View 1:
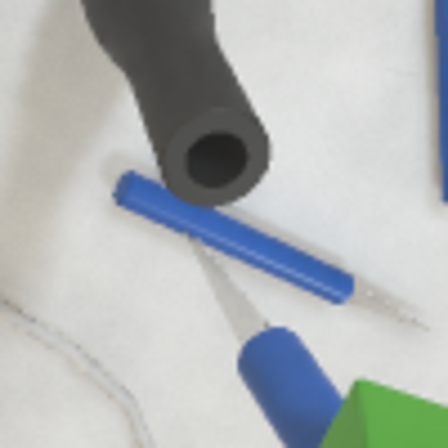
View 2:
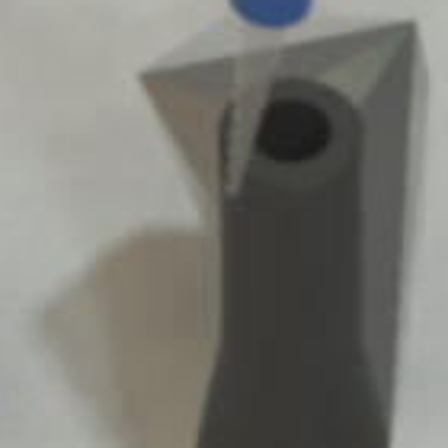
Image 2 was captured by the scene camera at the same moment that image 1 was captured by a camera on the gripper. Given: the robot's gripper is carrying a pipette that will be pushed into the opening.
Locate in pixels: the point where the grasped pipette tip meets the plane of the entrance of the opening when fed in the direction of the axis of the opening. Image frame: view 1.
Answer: (185, 228)
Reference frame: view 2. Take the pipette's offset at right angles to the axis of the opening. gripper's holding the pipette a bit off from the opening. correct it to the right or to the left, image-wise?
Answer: to the right
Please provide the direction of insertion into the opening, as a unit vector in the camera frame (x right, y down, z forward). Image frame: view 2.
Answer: [-0.01, 0.62, 0.78]
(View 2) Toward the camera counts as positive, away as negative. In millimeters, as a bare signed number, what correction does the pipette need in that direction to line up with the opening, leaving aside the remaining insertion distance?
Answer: -9.5
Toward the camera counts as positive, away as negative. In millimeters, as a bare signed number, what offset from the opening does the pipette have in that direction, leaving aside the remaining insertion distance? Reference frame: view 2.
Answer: 9.5
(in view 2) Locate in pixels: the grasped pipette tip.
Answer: (232, 192)
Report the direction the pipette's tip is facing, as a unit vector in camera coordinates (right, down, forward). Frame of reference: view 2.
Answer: [-0.14, 0.63, 0.77]
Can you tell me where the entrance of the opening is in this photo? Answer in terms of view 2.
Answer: (291, 131)
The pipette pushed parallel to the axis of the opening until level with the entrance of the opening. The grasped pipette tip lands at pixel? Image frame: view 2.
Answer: (232, 201)
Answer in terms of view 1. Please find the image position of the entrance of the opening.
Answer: (216, 160)
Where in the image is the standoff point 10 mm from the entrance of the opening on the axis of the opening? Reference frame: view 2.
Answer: (290, 69)
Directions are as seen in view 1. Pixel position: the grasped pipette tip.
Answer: (188, 234)
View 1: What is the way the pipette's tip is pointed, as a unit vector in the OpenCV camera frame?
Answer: [-0.40, -0.56, 0.73]
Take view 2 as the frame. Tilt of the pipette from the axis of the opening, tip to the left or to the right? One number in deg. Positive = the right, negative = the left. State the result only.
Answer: -8
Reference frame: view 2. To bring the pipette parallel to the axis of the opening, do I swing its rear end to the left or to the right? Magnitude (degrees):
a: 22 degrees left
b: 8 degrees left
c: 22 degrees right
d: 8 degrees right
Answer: b
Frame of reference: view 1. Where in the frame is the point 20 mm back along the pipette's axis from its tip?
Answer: (238, 309)
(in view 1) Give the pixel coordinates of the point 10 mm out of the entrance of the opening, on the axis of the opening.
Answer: (232, 196)
